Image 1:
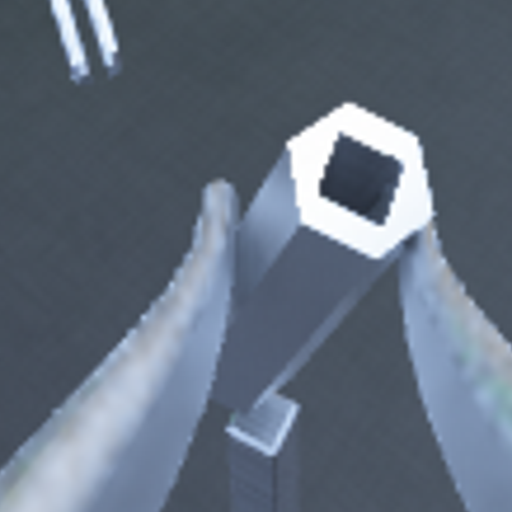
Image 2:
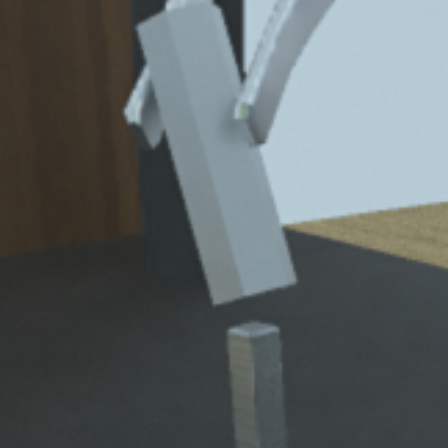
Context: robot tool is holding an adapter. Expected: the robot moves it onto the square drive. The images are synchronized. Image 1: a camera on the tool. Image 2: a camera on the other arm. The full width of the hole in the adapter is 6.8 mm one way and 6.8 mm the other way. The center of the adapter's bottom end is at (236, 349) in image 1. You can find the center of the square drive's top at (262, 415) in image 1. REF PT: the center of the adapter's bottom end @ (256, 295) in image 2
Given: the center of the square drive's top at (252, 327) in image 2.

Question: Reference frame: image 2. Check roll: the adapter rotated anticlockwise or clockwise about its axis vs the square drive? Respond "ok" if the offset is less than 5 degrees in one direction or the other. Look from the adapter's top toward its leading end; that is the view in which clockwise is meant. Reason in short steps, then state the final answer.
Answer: Across its leading end, its midline runs from (228, 303) to (286, 287)
Matched to the square drive, that would run from (232, 302) to (282, 288)
So it's rolled about 8° anticlockwise
Answer: anticlockwise
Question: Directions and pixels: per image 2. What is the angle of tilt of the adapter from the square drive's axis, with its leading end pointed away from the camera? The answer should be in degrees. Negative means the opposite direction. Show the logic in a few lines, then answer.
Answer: If it were straight, the adapter would be seen about 77° from end-on
It's seen about 90° from end-on
Its top leans 90 - 77 = 13° further from the camera, so its leading end points nearer to the camera
Answer: -13
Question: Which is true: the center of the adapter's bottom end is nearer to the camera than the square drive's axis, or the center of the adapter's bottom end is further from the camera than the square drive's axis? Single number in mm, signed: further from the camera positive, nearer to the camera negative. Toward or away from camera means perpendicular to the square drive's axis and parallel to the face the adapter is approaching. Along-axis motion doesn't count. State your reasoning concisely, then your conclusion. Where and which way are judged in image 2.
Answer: Image 2: leading end at (256, 295), square drive at (252, 327)
Image 1: leading end at (236, 349), square drive at (262, 415)
Let g be the gap along the axis, d the offset away from image 2's camera, and s the offset to the right in image 2
s ≈ 0.9 mm
In image 2 it looks 5.0 mm out along the axis: 0.97 g + 0.25 d = 5.0
In image 1 it looks 6.9 mm out along the axis: 0.39 g - 0.87 d - 0.31 s = 6.9
Solving: g = 6.5 mm, d = -5.3 mm
Answer: -5.3
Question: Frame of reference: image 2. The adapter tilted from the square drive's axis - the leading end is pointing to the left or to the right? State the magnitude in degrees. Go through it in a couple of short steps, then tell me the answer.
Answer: Leading end at (256, 295)
30 mm back along its center line: (206, 114)
If it were straight, that would be at (243, 106)
The difference has a component of 38.4 px to the left
At about 6.42 px/mm, that's 38.4 / 6.42 = 6.0 mm
Its top leans asin(6.0 / 30) = 12° that way, so its leading end points to the right
Answer: right, 12 degrees
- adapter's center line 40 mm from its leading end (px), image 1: (338, 208)
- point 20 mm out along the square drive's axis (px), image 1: (258, 332)
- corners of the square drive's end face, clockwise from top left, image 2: (230, 328), (254, 321), (275, 326), (250, 333)
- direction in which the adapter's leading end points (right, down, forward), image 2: [0.27, 0.96, 0.12]
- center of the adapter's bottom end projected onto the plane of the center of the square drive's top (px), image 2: (259, 335)
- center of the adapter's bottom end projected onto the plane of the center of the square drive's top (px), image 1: (237, 375)
